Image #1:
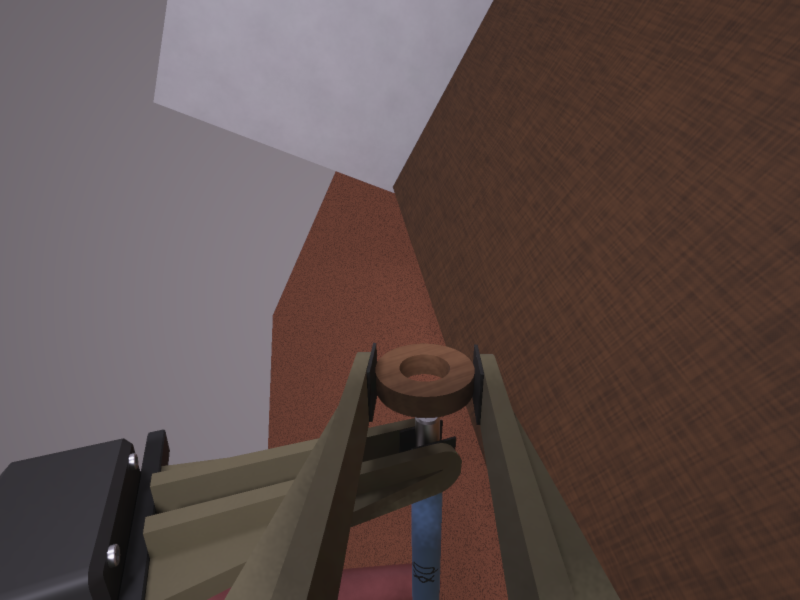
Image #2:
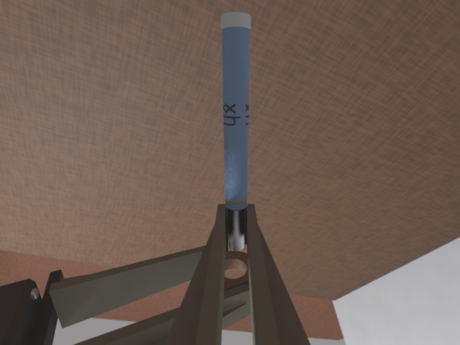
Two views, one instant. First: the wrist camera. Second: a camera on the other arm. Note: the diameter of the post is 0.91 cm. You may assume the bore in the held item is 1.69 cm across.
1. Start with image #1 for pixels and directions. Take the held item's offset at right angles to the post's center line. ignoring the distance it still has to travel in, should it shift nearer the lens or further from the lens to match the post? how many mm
further from the lens, 2.9 mm
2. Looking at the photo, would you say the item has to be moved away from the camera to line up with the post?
Yes
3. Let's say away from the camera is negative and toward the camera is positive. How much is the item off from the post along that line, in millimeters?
+2.9 mm
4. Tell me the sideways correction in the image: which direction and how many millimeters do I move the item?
Right, 1.1 mm
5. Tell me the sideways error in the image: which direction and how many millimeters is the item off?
Left, 1.1 mm
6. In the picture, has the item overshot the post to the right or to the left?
It has overshot to the left.
